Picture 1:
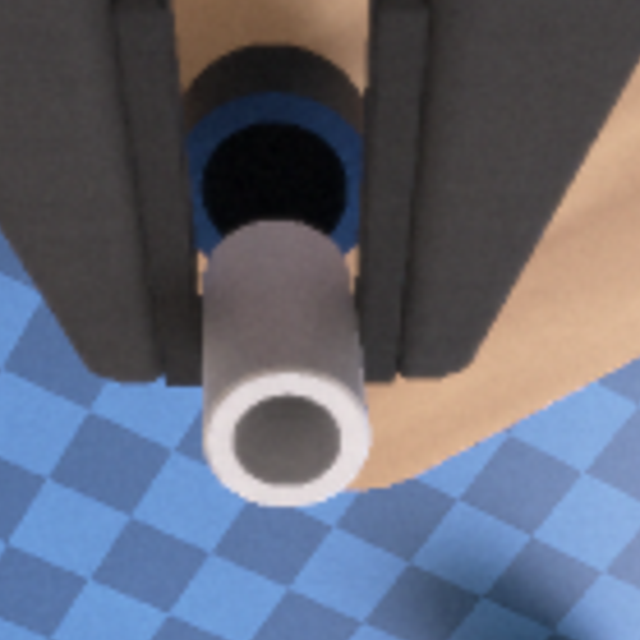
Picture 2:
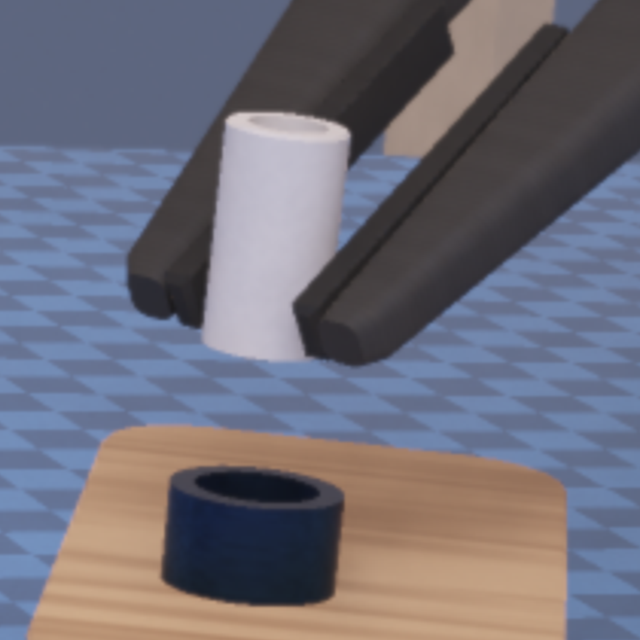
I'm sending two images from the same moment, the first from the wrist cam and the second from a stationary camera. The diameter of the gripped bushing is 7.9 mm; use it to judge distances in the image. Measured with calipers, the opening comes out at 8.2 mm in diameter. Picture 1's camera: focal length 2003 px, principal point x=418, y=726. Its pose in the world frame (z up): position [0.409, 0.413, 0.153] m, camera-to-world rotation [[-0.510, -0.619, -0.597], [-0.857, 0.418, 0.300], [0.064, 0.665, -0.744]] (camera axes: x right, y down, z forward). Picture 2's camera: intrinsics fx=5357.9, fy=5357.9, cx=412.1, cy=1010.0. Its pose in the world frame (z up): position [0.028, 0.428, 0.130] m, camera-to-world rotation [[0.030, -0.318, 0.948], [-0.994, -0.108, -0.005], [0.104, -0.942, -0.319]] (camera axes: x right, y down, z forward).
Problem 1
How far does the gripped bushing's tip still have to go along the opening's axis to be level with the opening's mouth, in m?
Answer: 0.0093 m
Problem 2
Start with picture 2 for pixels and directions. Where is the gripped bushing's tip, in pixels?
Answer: x=263, y=346
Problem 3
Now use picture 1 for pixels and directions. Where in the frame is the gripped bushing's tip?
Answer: x=277, y=289
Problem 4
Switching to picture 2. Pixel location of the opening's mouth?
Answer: x=257, y=487
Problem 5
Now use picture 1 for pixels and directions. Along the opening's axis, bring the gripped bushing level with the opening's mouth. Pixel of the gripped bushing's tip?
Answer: x=275, y=204
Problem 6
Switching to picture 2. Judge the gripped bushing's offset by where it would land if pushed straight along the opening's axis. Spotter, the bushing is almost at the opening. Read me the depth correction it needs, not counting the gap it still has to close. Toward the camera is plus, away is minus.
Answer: -0.7 mm
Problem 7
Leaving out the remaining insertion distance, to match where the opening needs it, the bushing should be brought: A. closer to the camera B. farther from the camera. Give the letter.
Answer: B
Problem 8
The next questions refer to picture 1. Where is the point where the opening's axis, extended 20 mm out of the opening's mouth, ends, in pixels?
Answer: x=279, y=385
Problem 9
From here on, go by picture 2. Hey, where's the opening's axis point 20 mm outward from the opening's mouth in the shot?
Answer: x=287, y=179
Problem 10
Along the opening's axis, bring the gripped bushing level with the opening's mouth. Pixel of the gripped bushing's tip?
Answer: x=249, y=488
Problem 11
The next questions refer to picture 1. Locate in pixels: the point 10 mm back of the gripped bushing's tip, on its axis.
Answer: x=283, y=392
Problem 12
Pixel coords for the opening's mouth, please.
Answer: x=274, y=190
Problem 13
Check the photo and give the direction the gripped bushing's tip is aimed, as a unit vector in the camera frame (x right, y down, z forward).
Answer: [-0.08, -0.66, 0.74]
